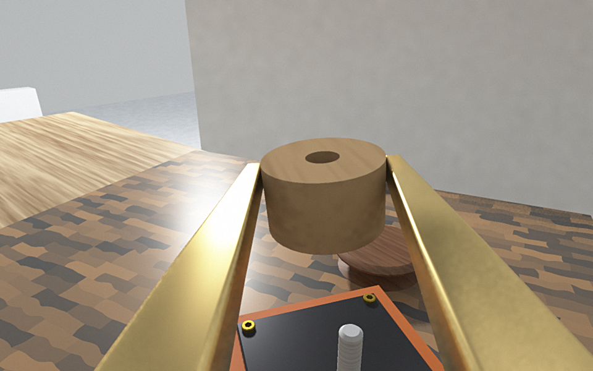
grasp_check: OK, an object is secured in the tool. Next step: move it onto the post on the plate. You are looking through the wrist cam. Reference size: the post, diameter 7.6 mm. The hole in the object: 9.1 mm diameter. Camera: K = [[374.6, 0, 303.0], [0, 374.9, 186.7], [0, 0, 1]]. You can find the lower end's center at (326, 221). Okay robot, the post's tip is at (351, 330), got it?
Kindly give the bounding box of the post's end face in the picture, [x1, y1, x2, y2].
[342, 324, 359, 336]
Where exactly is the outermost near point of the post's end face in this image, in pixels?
(351, 336)
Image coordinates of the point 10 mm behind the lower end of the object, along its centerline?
(324, 189)
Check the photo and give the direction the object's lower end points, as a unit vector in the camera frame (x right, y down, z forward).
[0.08, 0.90, 0.42]
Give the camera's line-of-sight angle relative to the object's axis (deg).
60
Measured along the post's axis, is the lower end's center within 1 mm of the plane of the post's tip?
No
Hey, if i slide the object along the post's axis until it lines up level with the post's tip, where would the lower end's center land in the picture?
(323, 323)
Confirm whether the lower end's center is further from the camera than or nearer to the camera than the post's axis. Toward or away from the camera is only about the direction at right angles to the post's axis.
Further
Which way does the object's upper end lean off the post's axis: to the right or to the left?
Left
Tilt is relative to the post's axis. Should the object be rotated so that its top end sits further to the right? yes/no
yes
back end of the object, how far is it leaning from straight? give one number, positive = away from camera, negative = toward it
-2°
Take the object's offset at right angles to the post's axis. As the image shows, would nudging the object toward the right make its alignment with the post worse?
No
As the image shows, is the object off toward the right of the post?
No
